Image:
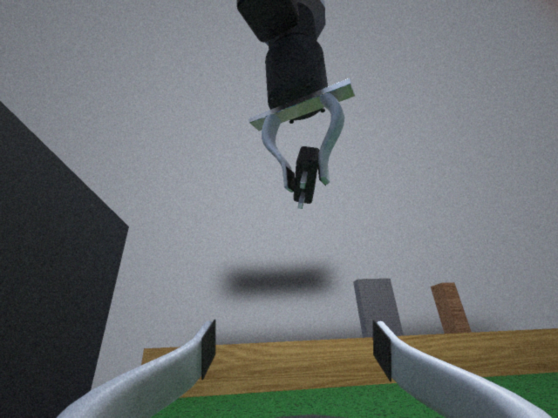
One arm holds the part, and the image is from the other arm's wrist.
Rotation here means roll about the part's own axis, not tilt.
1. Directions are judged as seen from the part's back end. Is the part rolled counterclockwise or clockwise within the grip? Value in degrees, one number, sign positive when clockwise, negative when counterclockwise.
-27
